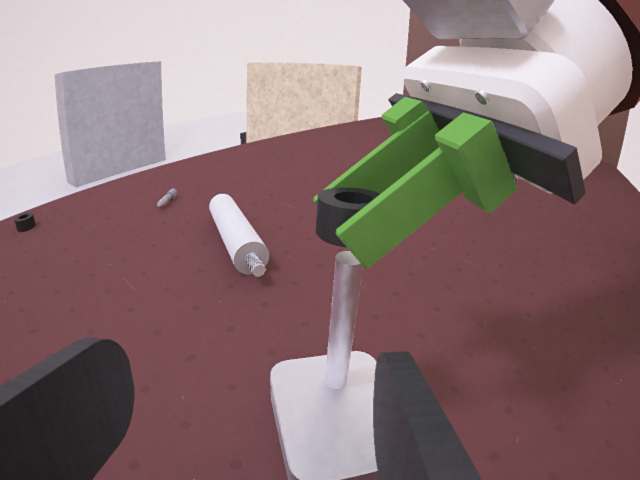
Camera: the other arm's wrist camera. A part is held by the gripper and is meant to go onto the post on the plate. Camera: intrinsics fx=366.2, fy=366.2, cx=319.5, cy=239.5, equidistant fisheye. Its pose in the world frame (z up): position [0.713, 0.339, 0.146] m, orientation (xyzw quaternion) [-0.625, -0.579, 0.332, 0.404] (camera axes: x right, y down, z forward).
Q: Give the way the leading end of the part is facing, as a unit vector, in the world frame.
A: [0.05, 0.00, -1.00]
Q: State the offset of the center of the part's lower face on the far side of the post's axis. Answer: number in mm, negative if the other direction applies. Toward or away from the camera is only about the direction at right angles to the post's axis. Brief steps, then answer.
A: Leading end at (350, 233), post at (349, 257)
Gap along the axis ≈ 8.7 mm
Pushed straight on, it lands at (348, 255)
Its miss has a component of 2.1 px further from the camera
Scale that way ≈ 1.37 px/mm
Offset = 2.1 / 1.37 = 1.5 mm
Final answer: 1.5
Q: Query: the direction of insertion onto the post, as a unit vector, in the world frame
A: [0.00, 0.00, -1.00]
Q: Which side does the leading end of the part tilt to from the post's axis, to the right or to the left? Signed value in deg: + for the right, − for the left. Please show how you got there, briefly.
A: Leading end at (350, 233)
10 mm back along its center line: (352, 206)
If it were straight, that would be at (352, 206)
The difference has a component of 0.2 px to the left
At about 2.98 px/mm, that's 0.2 / 2.98 = 0.1 mm
Its top leans asin(0.1 / 10) = 1° that way, so its leading end points to the right
Final answer: 1
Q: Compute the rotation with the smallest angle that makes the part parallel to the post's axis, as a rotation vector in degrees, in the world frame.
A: [0, 3, 0]
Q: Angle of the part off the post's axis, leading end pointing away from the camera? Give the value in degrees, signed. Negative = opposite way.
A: -3
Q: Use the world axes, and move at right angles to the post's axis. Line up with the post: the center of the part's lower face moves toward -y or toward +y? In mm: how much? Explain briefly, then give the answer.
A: Move to the right ≈ 0.8 mm, along [0.23, 0.97, 0.00]
Move further from the camera ≈ -1.5 mm, along [-0.97, 0.23, 0.00]
y: 0.8 × 0.97 + -1.5 × 0.23 = 0.4 mm
Final answer: +y, 0.4 mm
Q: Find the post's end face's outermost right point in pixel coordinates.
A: (364, 259)
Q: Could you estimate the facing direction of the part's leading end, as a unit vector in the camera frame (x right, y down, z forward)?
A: [-0.05, 0.91, 0.41]
